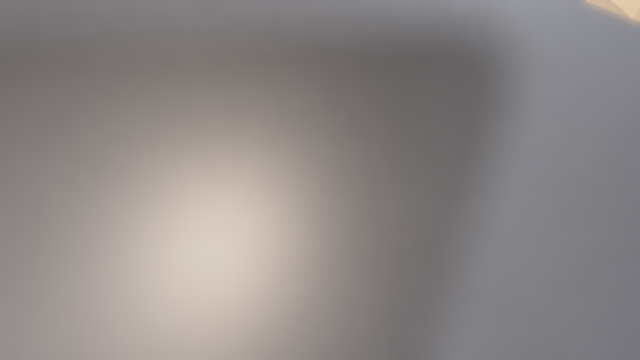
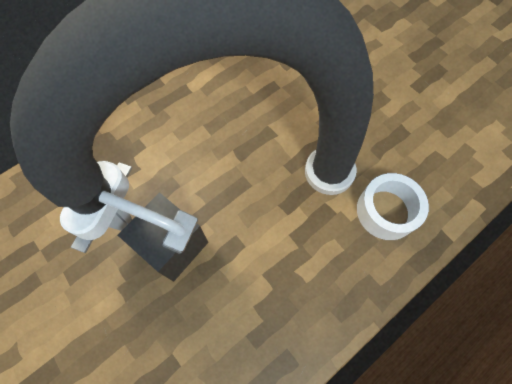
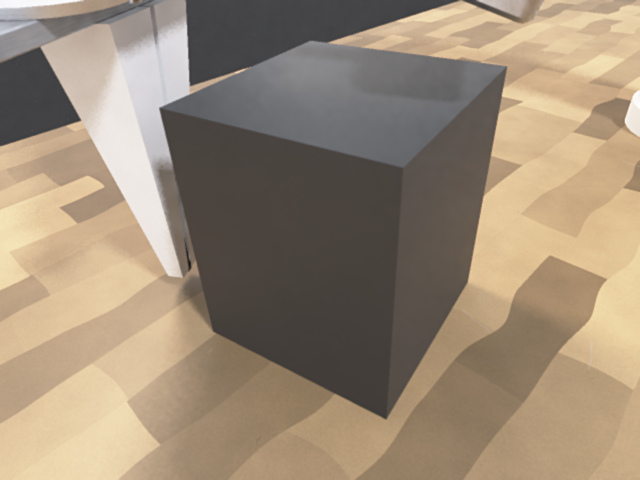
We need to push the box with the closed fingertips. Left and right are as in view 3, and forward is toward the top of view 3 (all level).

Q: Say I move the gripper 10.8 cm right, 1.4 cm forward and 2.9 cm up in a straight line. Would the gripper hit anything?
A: Yes
